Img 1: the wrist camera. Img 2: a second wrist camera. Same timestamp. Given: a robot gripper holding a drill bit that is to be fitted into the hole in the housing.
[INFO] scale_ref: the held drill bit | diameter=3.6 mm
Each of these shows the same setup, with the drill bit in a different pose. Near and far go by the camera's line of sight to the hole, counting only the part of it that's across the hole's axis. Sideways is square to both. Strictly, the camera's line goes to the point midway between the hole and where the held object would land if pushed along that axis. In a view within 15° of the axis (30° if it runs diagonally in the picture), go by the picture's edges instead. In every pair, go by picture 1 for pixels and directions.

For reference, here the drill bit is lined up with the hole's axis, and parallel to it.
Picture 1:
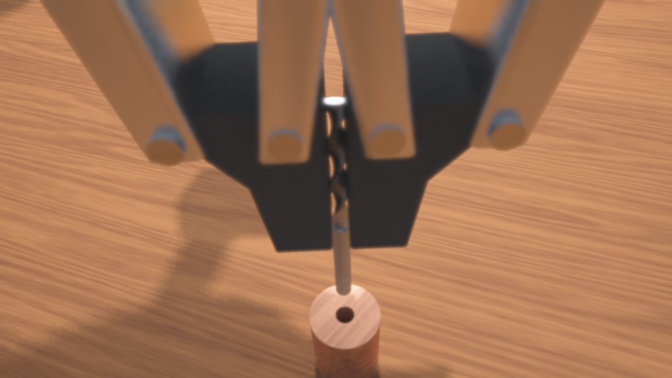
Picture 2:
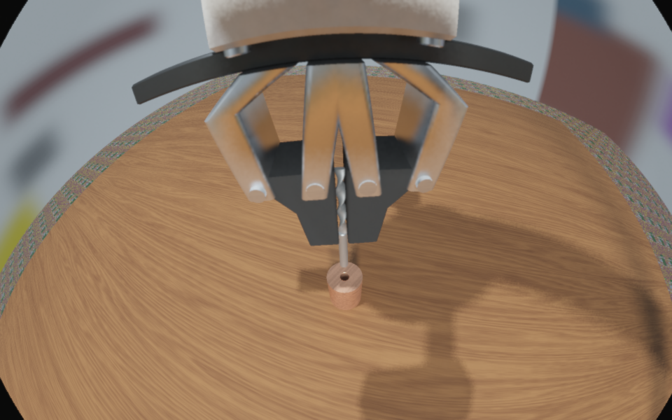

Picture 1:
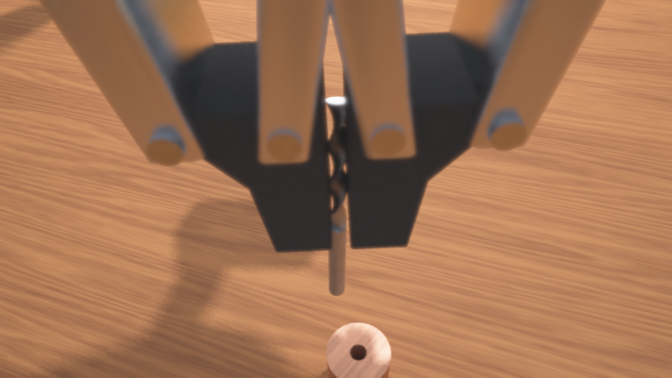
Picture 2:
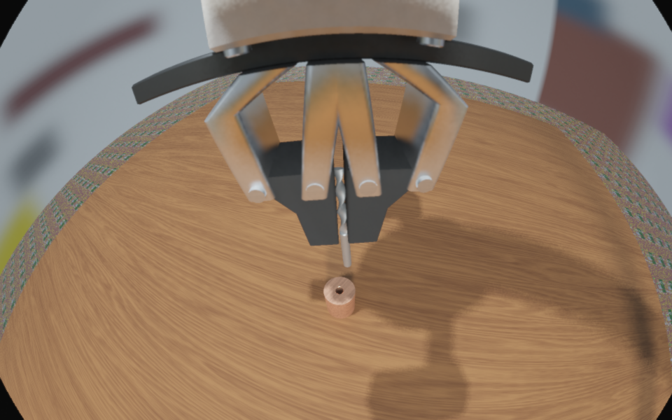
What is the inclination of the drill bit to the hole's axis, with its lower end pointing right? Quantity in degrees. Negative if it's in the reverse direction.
-2

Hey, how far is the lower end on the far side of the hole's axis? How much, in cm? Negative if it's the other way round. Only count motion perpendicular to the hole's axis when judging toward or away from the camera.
0.13
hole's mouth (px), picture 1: (358, 352)

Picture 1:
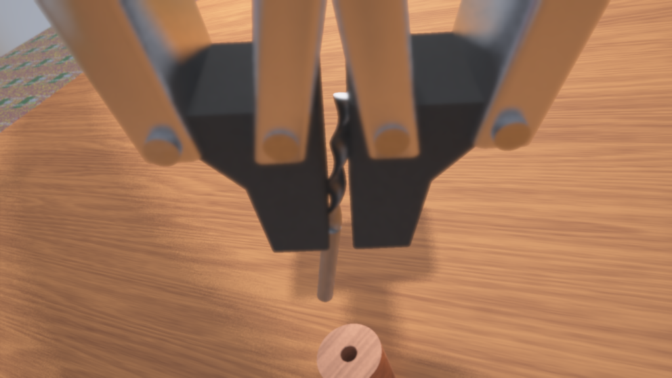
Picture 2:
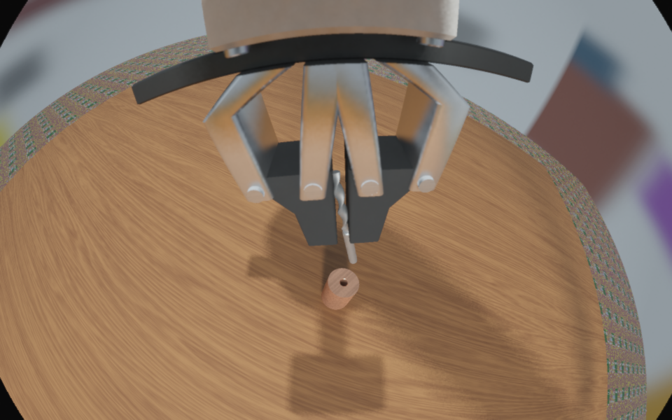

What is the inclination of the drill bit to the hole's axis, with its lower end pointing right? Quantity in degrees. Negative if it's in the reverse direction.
-19

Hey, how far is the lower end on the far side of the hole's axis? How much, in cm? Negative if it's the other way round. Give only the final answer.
-0.07
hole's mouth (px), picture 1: (348, 353)

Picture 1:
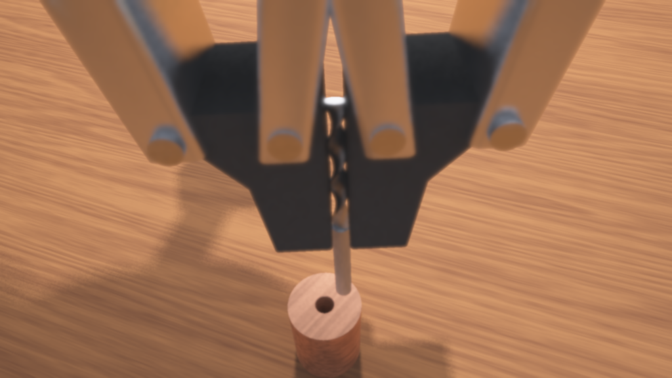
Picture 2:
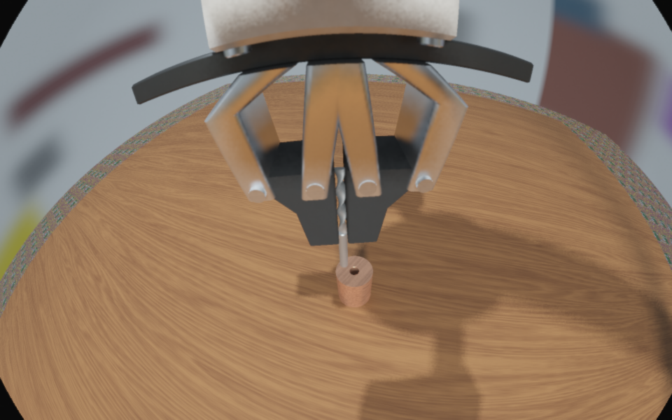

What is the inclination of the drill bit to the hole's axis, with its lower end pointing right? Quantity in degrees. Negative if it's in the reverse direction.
1

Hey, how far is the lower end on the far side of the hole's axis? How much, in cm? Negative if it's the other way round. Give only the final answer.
0.01
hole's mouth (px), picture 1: (324, 304)

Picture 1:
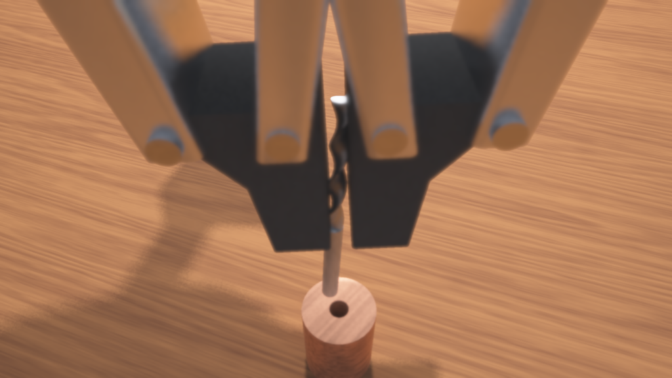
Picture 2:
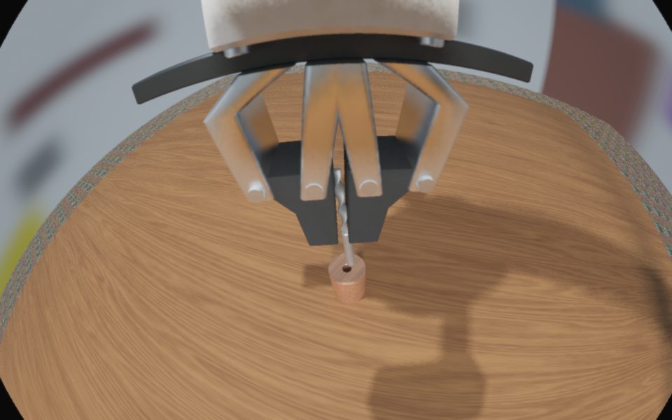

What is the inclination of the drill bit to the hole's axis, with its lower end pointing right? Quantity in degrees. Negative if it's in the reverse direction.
-3

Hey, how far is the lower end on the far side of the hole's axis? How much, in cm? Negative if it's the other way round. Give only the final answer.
0.11
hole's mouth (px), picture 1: (339, 308)

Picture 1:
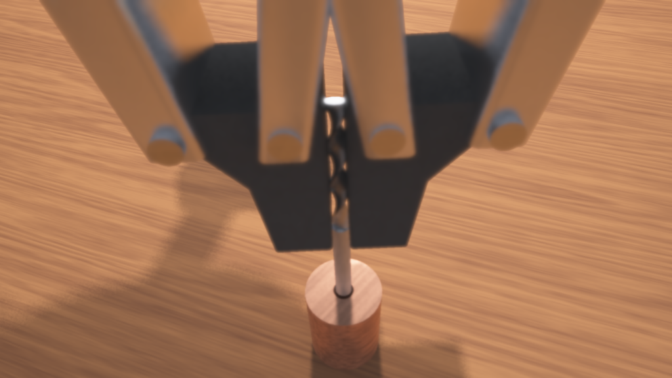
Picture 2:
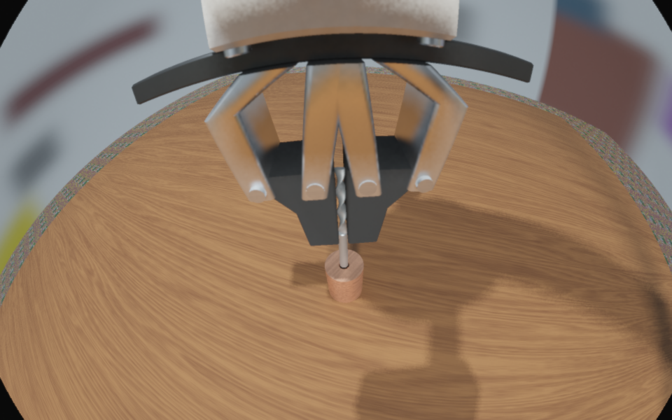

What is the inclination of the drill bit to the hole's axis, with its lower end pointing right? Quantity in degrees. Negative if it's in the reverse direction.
0

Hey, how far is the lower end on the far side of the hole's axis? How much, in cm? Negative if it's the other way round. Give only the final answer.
0.00
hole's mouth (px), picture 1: (343, 290)
